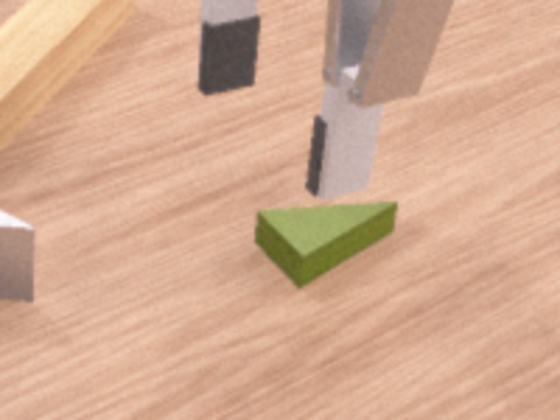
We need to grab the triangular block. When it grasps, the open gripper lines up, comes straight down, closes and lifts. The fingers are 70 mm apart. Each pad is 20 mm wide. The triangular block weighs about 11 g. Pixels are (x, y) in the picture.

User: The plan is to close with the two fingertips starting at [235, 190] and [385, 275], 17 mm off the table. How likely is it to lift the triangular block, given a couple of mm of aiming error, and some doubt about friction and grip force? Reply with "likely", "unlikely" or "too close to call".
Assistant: unlikely
